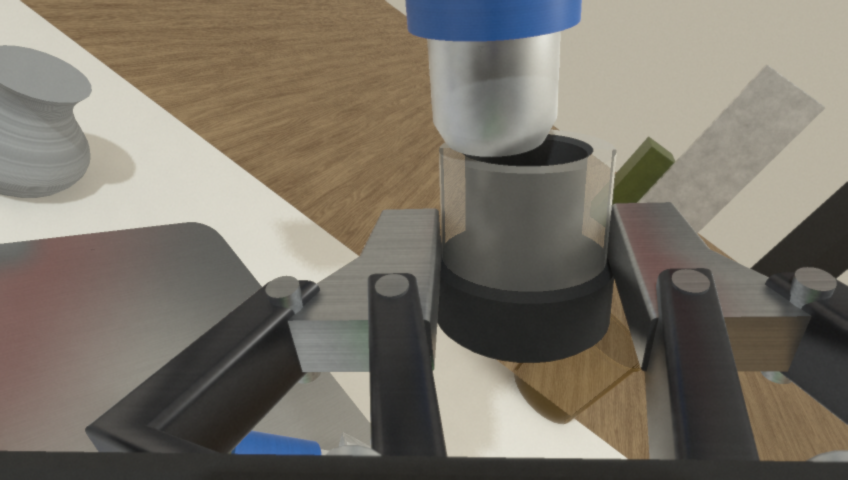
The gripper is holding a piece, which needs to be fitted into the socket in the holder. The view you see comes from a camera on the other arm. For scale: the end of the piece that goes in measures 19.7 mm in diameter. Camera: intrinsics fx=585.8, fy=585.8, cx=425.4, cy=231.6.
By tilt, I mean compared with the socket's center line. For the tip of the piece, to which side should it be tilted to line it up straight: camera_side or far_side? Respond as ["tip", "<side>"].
["tip", "camera_side"]

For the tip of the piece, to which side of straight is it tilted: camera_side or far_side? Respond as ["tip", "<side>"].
["tip", "far_side"]

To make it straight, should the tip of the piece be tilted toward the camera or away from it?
The tip should be tilted 7° toward the camera.

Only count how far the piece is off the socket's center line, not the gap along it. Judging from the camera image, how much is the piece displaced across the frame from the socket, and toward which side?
5.0 mm toward the left

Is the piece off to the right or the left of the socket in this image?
The left
